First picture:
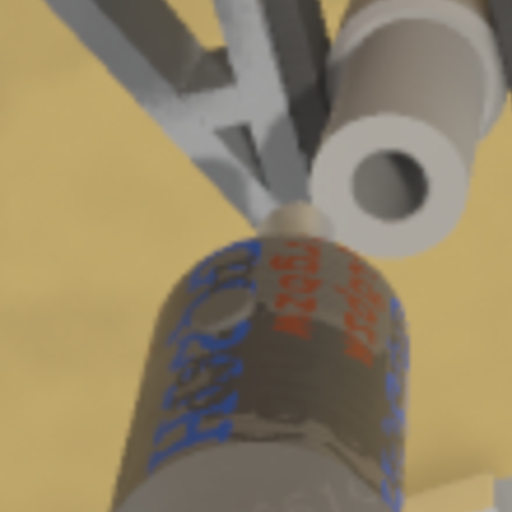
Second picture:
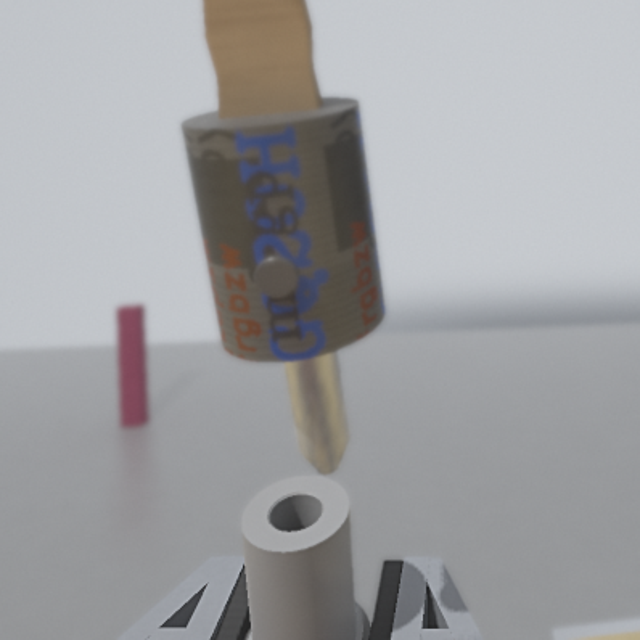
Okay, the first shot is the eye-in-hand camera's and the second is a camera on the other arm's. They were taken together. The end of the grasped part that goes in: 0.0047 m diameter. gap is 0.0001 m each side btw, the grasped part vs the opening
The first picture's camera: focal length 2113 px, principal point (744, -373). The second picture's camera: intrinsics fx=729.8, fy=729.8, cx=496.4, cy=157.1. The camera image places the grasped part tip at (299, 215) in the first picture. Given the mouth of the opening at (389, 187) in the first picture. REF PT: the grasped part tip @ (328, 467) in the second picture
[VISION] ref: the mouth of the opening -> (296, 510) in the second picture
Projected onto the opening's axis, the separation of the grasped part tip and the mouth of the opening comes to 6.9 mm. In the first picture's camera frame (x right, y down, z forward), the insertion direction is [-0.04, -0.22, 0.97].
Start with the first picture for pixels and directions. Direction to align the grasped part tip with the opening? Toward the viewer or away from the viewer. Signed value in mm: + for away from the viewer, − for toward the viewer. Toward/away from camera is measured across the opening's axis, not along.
0.4
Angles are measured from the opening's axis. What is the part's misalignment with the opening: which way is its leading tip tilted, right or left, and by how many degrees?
Left, 5.6 degrees
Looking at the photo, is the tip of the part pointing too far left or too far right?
It's pointing too far left.
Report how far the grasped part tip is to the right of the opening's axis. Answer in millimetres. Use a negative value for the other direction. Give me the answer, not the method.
-4.8
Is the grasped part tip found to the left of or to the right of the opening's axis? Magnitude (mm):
4.8 mm left
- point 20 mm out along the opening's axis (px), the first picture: (342, 362)
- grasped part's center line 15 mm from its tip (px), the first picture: (280, 356)
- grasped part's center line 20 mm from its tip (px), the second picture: (295, 258)
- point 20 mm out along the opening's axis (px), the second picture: (281, 321)
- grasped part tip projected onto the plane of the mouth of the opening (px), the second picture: (332, 531)
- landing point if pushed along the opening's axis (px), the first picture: (317, 162)
